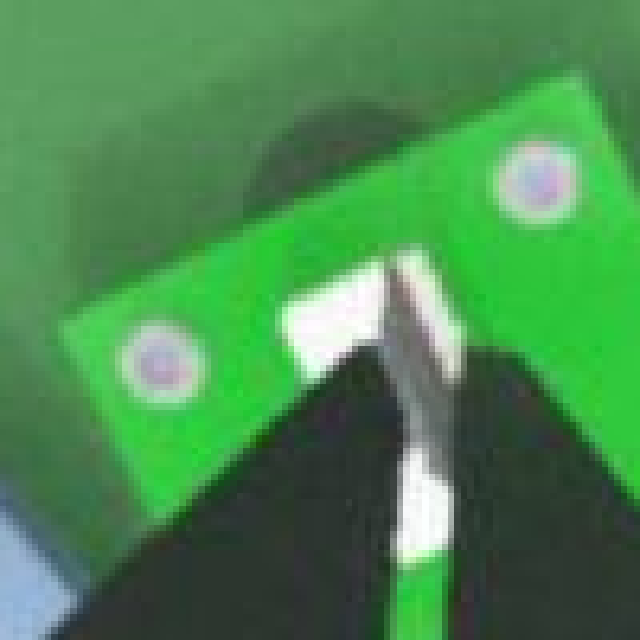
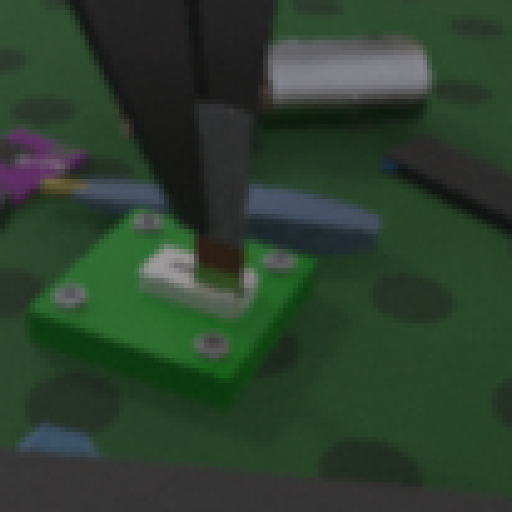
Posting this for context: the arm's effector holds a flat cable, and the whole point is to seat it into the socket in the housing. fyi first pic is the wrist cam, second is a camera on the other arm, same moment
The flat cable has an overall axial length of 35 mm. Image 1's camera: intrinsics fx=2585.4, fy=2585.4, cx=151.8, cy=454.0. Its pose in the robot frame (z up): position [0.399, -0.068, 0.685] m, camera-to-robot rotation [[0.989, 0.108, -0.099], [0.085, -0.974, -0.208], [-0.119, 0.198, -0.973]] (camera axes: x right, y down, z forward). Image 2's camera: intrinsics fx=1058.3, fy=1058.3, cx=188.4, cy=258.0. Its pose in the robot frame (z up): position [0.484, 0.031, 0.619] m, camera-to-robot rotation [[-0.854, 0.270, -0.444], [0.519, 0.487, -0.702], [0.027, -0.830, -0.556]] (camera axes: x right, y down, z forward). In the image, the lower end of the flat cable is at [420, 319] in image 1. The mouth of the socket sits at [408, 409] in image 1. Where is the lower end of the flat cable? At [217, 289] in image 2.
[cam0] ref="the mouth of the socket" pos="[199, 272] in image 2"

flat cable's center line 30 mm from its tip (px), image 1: [415, 400]
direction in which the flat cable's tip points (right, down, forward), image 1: [0.11, -0.20, 0.97]
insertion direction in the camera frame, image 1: [0.12, -0.20, 0.97]
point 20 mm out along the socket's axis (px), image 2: [203, 174]
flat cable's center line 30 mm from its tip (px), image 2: [223, 136]
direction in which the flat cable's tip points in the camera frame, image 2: [-0.02, 0.83, 0.56]
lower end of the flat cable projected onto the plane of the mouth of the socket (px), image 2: [217, 290]
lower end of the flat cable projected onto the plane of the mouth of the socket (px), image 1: [420, 318]
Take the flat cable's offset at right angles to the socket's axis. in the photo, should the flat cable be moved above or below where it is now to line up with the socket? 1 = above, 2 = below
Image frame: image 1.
2
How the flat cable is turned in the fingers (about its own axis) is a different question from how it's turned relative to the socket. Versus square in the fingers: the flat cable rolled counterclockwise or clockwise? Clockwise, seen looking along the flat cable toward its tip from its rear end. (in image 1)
counterclockwise
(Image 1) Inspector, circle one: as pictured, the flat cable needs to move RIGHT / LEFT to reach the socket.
Left
